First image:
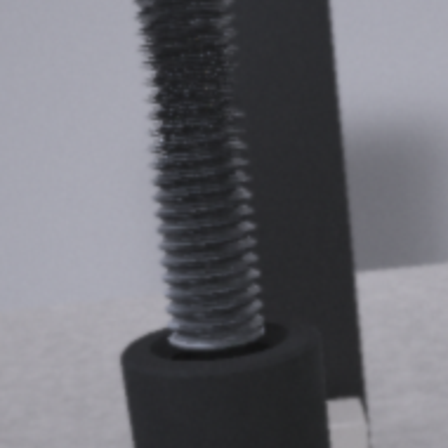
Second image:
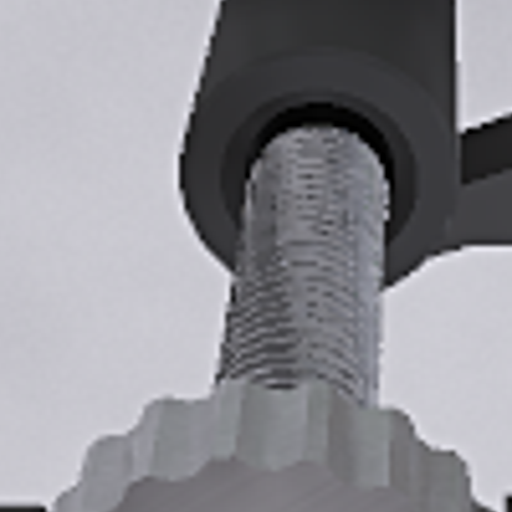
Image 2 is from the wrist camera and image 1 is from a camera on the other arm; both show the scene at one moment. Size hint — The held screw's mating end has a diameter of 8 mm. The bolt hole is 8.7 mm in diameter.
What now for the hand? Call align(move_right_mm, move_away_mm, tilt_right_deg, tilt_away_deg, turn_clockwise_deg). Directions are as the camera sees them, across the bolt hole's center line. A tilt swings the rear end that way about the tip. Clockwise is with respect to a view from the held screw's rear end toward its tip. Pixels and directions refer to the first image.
align(0.1, -0.1, 0, 0, 0)
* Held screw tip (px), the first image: (217, 338)
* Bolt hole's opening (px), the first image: (219, 339)
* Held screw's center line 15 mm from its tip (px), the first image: (197, 151)
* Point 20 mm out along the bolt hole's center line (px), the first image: (192, 89)
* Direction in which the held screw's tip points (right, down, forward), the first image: [0.08, 0.97, 0.23]
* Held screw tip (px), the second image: (318, 184)
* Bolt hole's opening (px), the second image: (319, 181)
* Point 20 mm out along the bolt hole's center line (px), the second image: (300, 354)
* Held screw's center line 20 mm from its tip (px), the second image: (299, 359)
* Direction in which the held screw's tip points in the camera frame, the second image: [-0.03, -0.45, 0.89]
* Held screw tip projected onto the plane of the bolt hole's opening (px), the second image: (318, 183)
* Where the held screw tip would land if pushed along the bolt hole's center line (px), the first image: (217, 339)
